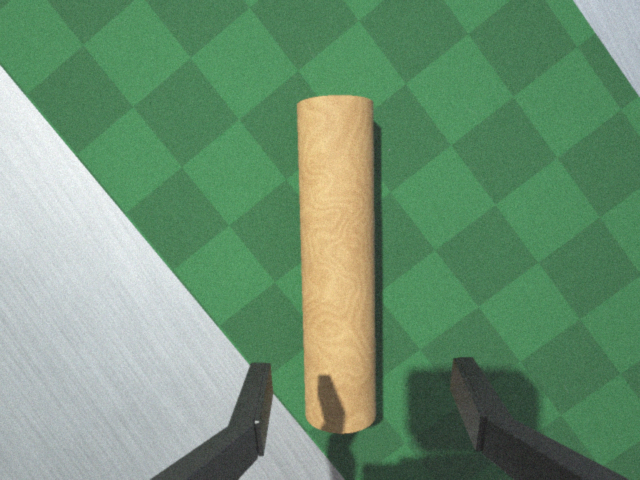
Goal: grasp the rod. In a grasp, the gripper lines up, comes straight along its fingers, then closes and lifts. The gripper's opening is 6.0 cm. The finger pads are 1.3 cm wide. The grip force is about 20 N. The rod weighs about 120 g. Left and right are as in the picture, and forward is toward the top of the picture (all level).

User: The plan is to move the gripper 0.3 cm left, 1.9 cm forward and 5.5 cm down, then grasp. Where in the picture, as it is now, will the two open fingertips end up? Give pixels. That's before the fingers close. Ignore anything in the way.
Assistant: (280, 286) and (409, 282)

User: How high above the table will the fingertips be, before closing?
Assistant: 4.7 cm

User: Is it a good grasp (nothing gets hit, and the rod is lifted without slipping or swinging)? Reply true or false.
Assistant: false

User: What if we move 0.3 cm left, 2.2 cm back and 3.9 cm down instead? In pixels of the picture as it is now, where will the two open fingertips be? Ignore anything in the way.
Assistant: (277, 385) and (414, 381)

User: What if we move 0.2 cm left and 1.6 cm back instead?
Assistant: (266, 422) and (443, 418)

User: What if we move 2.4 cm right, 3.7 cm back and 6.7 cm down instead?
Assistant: (337, 388) and (455, 385)

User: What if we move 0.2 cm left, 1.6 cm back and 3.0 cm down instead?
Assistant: (277, 382) and (422, 379)
